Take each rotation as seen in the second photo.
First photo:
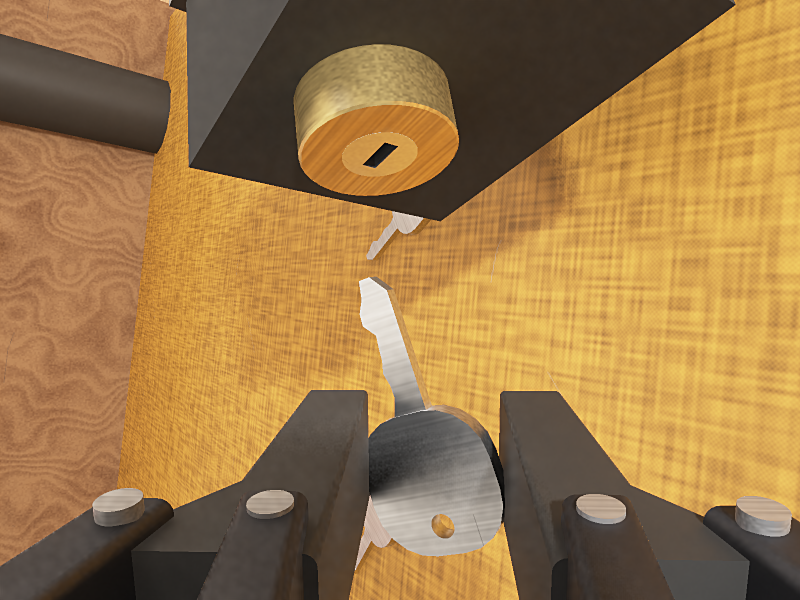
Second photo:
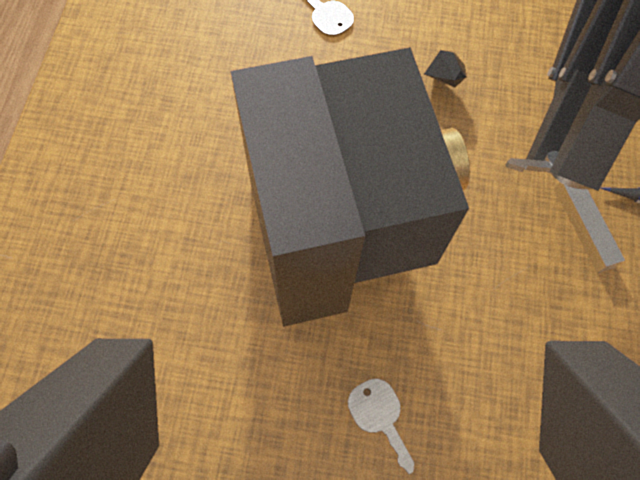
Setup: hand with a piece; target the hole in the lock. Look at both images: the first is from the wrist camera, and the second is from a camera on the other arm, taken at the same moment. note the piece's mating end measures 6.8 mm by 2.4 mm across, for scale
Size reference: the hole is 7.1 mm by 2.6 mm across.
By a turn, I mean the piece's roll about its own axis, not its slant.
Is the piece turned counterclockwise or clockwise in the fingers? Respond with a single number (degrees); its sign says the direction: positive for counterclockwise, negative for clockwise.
-25
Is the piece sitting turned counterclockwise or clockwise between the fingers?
clockwise
